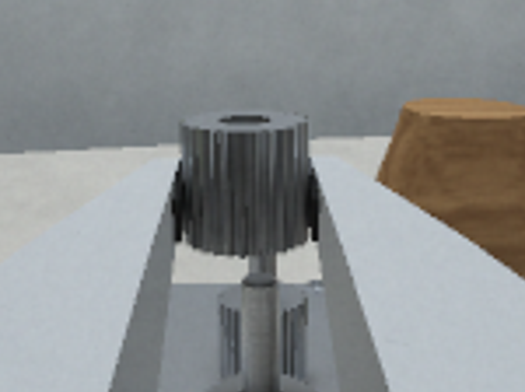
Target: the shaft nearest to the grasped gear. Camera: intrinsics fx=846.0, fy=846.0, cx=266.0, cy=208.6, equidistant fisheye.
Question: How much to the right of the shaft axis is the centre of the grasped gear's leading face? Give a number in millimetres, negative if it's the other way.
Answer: -2.3
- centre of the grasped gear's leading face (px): (246, 237)
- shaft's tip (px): (259, 277)
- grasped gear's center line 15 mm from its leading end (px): (245, 155)
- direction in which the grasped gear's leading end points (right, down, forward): [0.01, 0.96, 0.27]
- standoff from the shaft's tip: 7.1 mm
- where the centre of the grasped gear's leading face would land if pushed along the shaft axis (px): (246, 275)
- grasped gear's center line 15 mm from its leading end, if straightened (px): (245, 155)
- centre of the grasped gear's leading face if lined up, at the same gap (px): (259, 239)
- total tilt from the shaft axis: 0°
